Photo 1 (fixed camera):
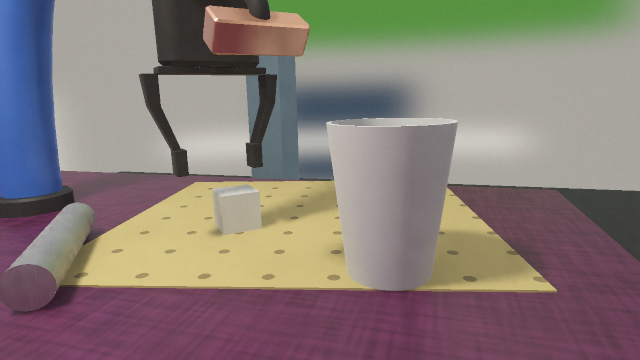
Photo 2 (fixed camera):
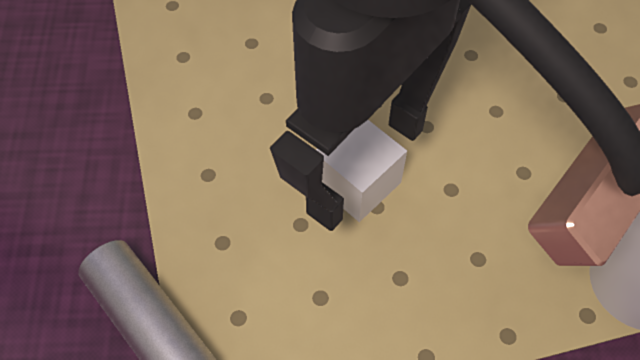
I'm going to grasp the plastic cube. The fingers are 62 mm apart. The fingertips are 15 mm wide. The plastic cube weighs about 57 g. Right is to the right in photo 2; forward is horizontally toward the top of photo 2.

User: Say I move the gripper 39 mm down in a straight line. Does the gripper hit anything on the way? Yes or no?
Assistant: Yes
